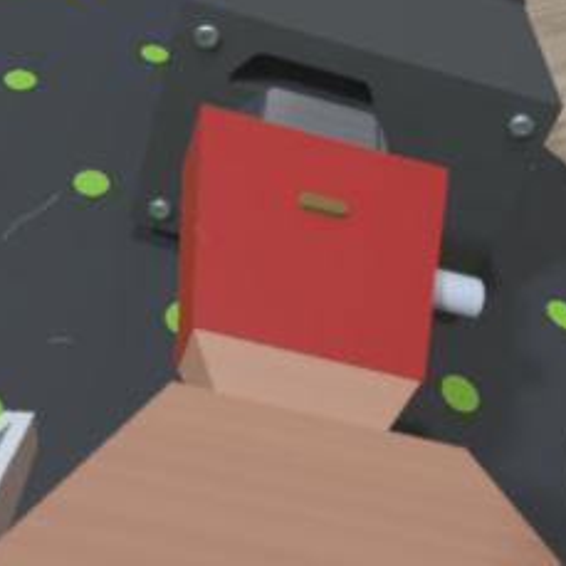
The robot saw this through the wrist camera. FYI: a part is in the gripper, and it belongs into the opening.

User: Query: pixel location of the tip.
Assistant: [318, 113]

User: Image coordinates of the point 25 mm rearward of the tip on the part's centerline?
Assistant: [308, 243]

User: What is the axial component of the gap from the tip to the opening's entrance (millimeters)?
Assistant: 9.1

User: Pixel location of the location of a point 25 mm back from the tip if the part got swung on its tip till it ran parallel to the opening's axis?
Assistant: [307, 225]

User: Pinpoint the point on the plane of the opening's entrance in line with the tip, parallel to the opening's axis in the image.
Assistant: [321, 82]

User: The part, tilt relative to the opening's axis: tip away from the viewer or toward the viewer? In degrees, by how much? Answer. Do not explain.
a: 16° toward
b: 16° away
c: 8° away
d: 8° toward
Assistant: d

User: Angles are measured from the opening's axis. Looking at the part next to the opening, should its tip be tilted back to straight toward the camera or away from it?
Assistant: Its tip should be tilted back away from the camera.

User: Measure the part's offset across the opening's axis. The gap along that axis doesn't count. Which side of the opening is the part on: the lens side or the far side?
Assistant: the lens side

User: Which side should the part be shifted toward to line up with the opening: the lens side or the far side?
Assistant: the far side

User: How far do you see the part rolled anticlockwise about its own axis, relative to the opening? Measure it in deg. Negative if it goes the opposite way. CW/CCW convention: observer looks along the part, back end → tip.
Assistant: -1
